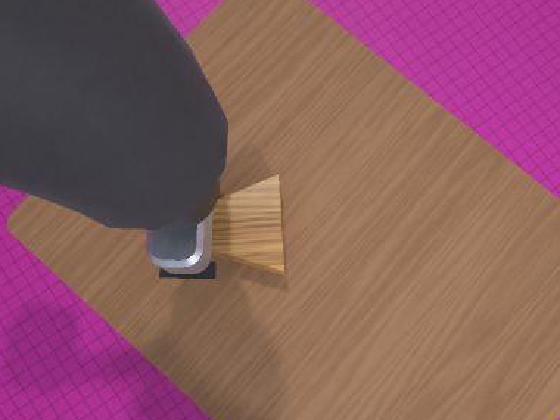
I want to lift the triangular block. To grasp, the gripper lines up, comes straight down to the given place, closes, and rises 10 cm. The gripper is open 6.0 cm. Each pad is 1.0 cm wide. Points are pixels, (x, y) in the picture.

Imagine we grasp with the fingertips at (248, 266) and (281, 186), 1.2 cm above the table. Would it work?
No
